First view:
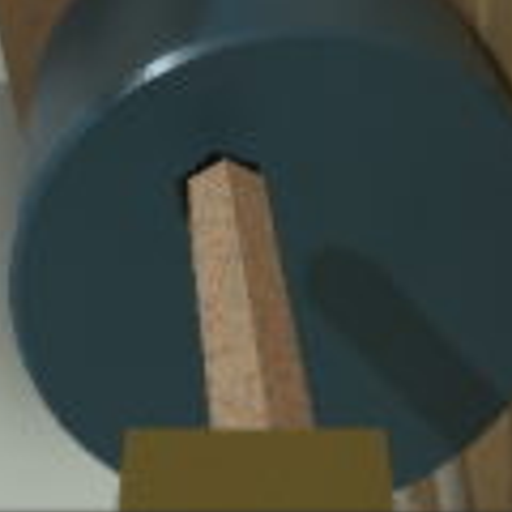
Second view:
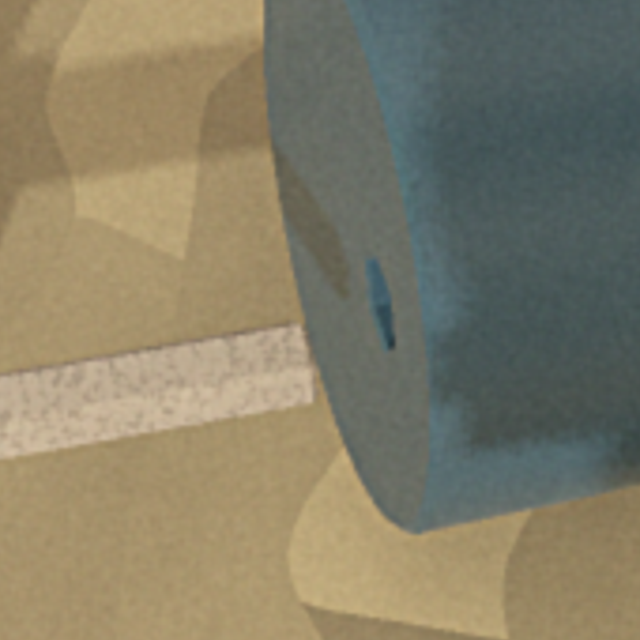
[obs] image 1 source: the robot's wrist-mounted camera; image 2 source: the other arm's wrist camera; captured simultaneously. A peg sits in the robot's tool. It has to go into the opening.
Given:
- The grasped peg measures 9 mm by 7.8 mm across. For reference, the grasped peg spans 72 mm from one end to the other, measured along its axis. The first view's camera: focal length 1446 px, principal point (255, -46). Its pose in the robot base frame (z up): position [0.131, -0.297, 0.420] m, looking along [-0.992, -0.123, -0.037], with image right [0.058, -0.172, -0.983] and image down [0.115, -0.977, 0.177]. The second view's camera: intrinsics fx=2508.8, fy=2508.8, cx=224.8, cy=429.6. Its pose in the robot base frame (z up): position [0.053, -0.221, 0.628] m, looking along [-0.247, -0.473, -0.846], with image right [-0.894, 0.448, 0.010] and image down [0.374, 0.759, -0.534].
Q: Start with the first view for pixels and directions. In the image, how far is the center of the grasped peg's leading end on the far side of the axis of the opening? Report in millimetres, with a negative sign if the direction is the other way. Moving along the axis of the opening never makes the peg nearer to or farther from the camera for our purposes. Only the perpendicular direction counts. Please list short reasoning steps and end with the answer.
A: The first view: leading end at (225, 194), opening at (223, 195)
The second view: leading end at (308, 360), opening at (379, 302)
Let g be the gap along the axis, d the offset away from the first view's camera, and s the offset to the right in the first view
s ≈ 0.3 mm
In the first view it looks -0.1 mm out along the axis: 0.48 g + 0.88 d = -0.1
In the second view it looks 8.0 mm out along the axis: 0.98 g + 0.11 d + 0.18 s = 8.0
Solving: g = 8.7 mm, d = -4.8 mm
=> -4.8
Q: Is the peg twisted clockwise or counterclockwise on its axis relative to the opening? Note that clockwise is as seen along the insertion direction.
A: clockwise
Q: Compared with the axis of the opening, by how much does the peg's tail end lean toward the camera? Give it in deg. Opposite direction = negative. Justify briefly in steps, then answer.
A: If it were straight, the peg would be seen about 29° from end-on
It's seen about 30° from end-on
Its tail end leans 30 - 29 = 1° away from the camera, so its leading end points toward the camera
=> -1
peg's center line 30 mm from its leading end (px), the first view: (252, 368)
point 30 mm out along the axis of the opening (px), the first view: (246, 348)
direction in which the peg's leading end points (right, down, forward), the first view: [-0.10, -0.35, 0.93]
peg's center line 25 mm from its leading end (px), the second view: (60, 405)
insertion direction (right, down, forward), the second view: [0.97, -0.20, 0.14]
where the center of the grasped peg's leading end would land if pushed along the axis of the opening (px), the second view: (392, 343)
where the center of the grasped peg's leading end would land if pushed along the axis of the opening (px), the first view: (219, 157)
